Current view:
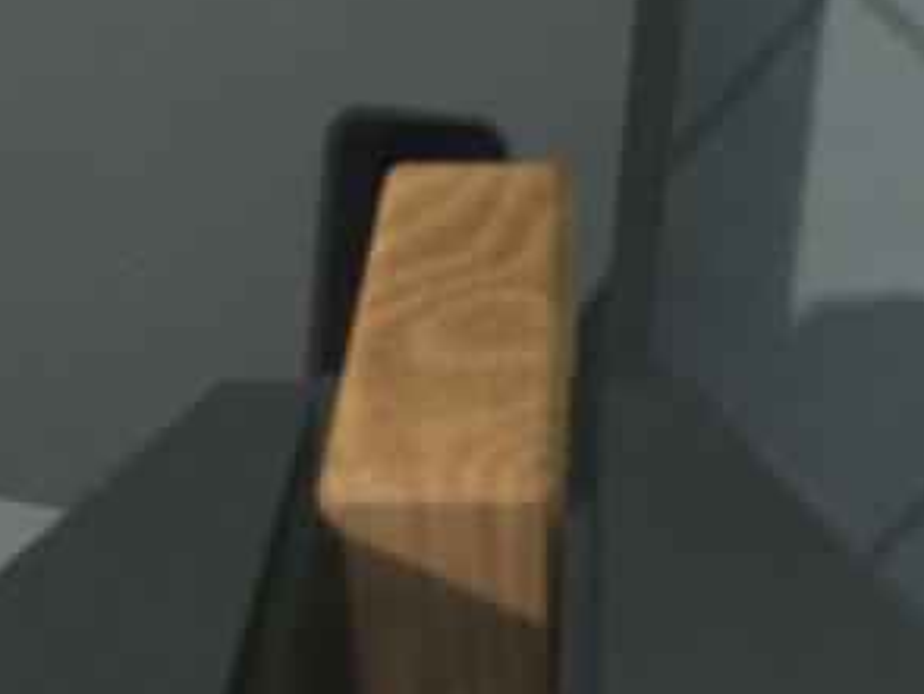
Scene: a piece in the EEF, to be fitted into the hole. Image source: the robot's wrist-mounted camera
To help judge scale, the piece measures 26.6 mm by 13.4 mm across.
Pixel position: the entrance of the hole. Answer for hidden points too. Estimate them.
[405, 288]
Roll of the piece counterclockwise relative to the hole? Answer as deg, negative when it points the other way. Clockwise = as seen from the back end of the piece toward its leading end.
1
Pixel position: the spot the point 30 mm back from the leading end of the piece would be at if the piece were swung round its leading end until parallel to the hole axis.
[311, 347]
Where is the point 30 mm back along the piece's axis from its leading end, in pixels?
[457, 596]
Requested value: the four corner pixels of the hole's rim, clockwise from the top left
[335, 111], [507, 128], [476, 467], [308, 439]
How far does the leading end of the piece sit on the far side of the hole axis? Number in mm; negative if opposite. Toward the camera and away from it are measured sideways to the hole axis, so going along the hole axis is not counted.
-10.7
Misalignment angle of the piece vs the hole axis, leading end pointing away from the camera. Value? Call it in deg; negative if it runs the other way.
8
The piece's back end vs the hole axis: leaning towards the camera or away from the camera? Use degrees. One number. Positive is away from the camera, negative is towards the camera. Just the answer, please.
-8
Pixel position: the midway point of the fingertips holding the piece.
[466, 478]
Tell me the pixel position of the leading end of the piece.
[487, 304]
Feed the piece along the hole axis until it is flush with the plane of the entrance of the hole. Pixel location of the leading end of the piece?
[528, 294]
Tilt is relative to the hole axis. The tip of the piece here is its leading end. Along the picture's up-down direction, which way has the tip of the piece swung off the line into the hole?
Upward
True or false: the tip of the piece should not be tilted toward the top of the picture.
True
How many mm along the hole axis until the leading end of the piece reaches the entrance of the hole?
10.1 mm
